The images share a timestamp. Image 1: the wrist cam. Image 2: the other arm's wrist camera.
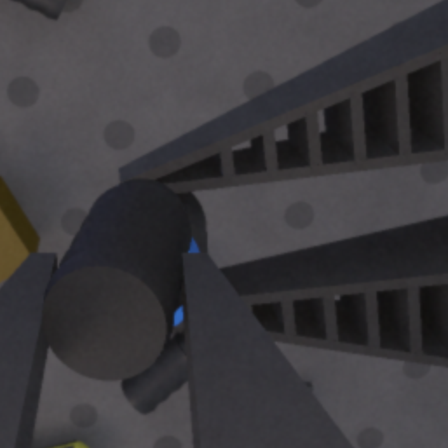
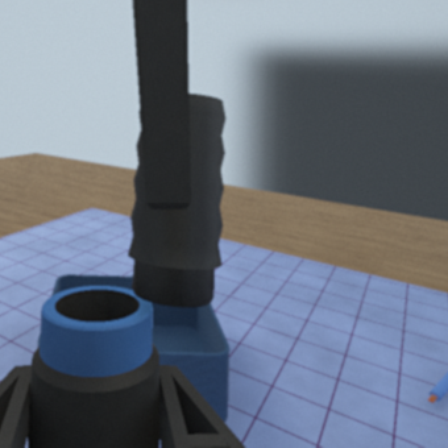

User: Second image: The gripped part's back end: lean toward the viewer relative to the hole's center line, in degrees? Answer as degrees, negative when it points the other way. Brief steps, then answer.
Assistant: Leading end at (172, 295)
10 mm back along its center line: (175, 243)
If it were straight, that would be at (172, 244)
The difference has a component of 1.1 px away from the viewer
At about 1.26 px/mm, that's 1.1 / 1.26 = 0.9 mm
Its back end leans asin(0.9 / 10) = 5° that way, so its leading end points toward the viewer
Final answer: -5
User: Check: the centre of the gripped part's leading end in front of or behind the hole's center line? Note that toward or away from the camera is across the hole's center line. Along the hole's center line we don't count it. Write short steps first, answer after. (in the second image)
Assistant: The second image: leading end at (172, 295), hole at (97, 304)
The first image: leading end at (143, 218), hole at (145, 283)
Let g be the gap along the axis, d the offset away from the second image's camera, and s the offset to the right in the second image
s ≈ 15.6 mm
In the second image it looks 1.4 mm out along the axis: 0.94 g + 0.34 d - 0.03 s = 1.4
In the first image it looks -1.5 mm across the axis (right is positive): -0.99 d - 0.17 s = -1.5
Solving: g = 2.4 mm, d = -1.2 mm
Final answer: In front
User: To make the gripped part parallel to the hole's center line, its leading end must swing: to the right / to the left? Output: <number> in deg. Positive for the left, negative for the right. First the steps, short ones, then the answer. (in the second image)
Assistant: Leading end at (172, 295)
10 mm back along its center line: (175, 243)
If it were straight, that would be at (172, 244)
The difference has a component of 3.2 px to the right
At about 4.72 px/mm, that's 3.2 / 4.72 = 0.7 mm
Its back end leans asin(0.7 / 10) = 4° that way, so its leading end points to the left
Final answer: -4
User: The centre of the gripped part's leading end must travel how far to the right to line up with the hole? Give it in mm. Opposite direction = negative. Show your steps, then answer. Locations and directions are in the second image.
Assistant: Leading end at (172, 295), hole at (97, 304)
Gap along the axis ≈ 2.3 mm
Pushed straight in, it lands at (172, 307)
Its miss has a component of 74.9 px to the right
Scale that way ≈ 4.81 px/mm
Offset = 74.9 / 4.81 = 15.6 mm
Final answer: -15.6
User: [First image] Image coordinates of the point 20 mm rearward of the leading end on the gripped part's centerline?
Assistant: (127, 262)
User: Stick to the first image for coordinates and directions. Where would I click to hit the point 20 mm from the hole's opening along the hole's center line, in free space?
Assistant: (139, 341)
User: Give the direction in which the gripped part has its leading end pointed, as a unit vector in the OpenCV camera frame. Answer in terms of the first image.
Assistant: [0.14, -0.25, 0.96]
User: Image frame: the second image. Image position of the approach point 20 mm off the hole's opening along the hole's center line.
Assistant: (99, 204)
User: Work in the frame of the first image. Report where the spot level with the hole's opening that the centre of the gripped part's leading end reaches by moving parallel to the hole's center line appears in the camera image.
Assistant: (144, 213)
